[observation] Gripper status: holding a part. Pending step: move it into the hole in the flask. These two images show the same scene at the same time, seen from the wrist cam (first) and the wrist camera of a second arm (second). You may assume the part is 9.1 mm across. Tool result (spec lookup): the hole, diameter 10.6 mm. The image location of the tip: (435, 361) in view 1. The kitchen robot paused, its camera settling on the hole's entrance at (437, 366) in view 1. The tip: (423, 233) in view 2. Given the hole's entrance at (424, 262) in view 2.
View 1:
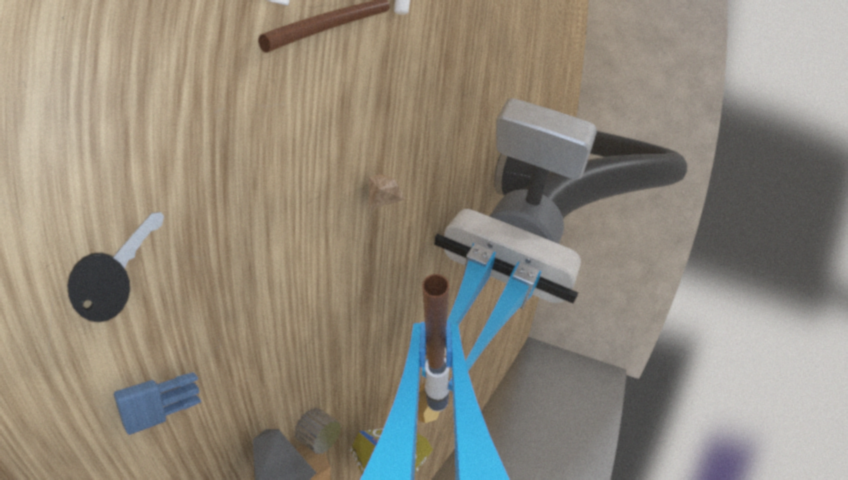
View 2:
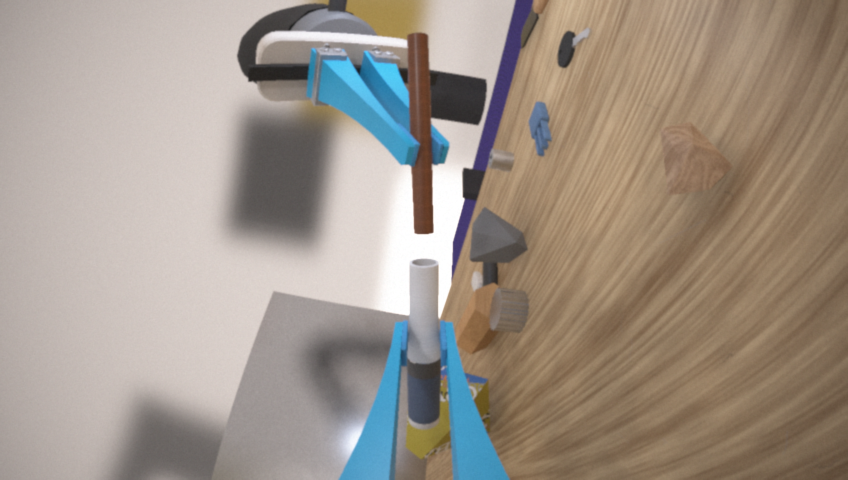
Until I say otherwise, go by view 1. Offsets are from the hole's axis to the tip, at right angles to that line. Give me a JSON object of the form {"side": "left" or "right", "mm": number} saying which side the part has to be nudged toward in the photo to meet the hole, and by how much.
{"side": "right", "mm": 0.8}
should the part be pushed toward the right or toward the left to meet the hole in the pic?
toward the right
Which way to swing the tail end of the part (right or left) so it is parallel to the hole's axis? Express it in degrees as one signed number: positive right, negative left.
-0.4
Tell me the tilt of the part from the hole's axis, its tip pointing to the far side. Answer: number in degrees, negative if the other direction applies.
2.9
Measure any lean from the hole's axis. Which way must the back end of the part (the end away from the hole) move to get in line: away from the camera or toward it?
Away from the camera
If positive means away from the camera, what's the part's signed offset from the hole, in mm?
-1.4 mm
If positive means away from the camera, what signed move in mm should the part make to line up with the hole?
+1.4 mm
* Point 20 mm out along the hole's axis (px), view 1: (437, 353)
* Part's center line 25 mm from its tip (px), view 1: (435, 346)
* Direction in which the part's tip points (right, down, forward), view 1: [0.03, 0.59, 0.81]
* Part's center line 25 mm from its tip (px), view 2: (422, 174)
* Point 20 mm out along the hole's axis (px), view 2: (424, 217)
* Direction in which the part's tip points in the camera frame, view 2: [0.03, 0.98, 0.21]
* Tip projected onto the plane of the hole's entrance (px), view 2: (423, 261)
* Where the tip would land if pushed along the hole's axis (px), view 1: (435, 368)
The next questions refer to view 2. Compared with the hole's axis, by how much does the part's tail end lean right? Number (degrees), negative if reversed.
-1.8
